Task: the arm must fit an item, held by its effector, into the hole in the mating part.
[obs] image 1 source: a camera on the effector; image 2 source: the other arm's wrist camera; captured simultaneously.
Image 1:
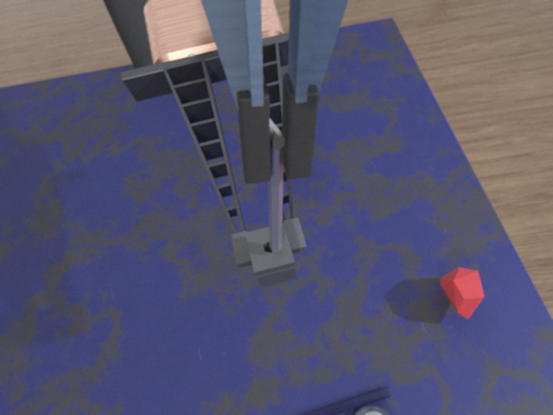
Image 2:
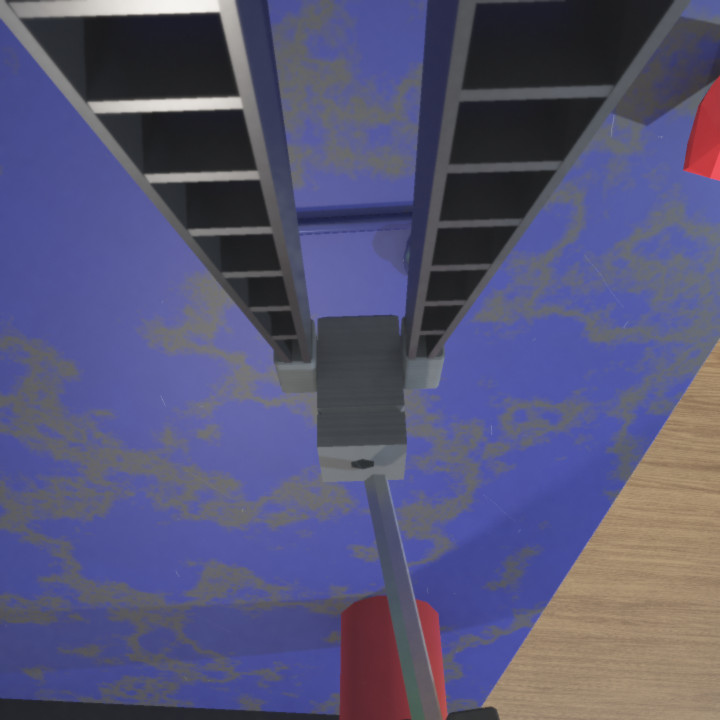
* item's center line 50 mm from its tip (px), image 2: x=425, y=710
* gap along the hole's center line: 3.1 mm
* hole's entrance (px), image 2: x=362, y=464
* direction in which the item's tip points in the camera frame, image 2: [-0.16, -0.68, 0.72]
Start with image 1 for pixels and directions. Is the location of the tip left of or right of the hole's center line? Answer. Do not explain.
right
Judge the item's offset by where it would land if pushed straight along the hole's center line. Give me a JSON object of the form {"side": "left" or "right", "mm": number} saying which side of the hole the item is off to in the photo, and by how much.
{"side": "right", "mm": 2.8}
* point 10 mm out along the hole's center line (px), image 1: x=267, y=240
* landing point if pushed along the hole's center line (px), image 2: x=375, y=467
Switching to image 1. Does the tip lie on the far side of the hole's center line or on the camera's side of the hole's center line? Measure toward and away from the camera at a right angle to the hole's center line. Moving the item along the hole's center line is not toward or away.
camera's side
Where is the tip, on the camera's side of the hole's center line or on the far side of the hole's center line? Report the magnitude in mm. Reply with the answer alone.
camera's side, 1.9 mm
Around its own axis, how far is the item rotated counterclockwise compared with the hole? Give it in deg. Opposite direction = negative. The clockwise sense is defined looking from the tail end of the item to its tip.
14
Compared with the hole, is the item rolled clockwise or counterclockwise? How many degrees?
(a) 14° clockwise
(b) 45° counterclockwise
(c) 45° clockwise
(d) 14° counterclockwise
d
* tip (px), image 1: x=275, y=247
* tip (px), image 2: x=375, y=480
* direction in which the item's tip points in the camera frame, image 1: [0.00, 0.66, 0.76]
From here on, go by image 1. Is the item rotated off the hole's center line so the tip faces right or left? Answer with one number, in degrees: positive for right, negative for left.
-8
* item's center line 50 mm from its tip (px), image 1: x=275, y=168
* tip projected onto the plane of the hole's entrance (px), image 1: x=276, y=249
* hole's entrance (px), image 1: x=269, y=247
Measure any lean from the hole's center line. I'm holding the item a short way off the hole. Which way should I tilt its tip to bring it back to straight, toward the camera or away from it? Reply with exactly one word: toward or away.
away
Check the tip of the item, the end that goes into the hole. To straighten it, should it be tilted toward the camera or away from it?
Away from it
